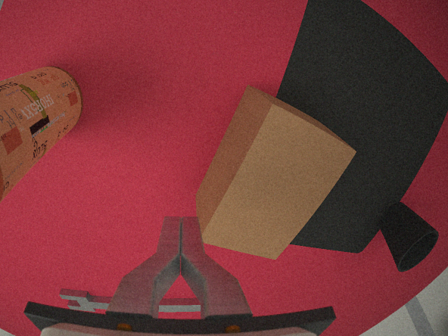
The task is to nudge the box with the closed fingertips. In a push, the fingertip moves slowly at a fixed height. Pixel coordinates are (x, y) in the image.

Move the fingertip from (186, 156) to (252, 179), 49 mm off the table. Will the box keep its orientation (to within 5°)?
Yes.

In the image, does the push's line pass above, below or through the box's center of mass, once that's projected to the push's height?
Through it

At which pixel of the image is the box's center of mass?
(266, 176)

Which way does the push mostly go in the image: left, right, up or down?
right
